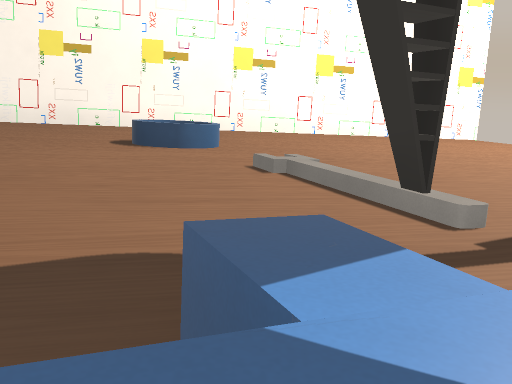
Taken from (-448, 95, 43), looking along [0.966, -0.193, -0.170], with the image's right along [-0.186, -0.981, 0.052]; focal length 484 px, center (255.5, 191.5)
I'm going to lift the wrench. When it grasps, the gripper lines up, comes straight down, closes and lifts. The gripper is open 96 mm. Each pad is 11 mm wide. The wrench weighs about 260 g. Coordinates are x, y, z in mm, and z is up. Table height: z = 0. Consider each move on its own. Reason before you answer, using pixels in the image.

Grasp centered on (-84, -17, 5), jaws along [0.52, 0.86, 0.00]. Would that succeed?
Open fingertips: (249, 154) and (368, 164)
Their height above the table: 5 mm
Way in: clear.
Between the pads: nothing. They close 3 mm to the side of it.
Answer: No.

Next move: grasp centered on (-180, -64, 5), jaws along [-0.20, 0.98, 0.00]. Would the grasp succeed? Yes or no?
Open fingertips: (359, 180) and (483, 178)
Their height above the table: 5 mm
Way in: a finger hits the wrench at (355, 172).
Answer: No
